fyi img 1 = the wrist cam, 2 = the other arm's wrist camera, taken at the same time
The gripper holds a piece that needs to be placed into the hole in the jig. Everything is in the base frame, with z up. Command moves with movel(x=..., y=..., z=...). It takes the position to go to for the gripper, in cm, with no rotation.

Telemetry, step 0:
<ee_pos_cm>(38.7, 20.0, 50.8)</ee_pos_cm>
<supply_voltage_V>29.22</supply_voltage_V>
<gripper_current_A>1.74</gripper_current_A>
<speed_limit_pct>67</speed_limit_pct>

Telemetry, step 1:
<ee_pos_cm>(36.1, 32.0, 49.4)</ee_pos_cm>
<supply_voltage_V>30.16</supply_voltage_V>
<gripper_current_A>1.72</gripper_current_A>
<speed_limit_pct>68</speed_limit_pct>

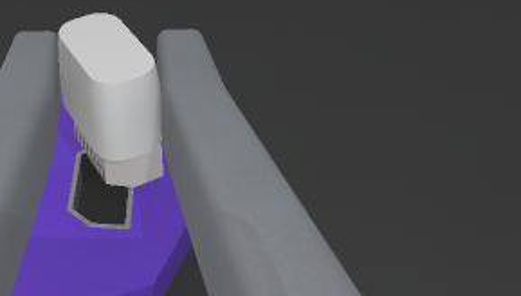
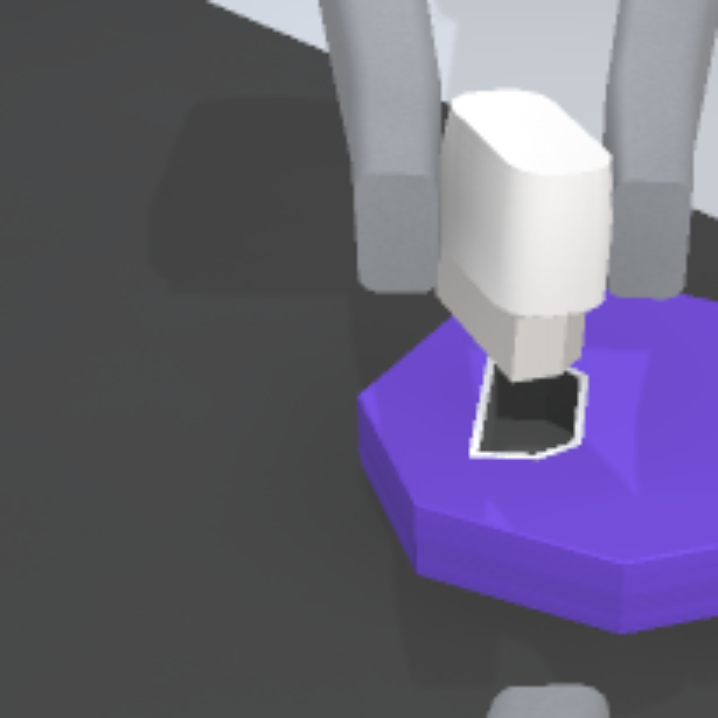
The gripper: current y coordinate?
32.0
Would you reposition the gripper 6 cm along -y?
movel(x=36.1, y=26.0, z=49.4)
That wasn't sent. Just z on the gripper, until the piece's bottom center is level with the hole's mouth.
movel(x=36.1, y=32.0, z=48.4)
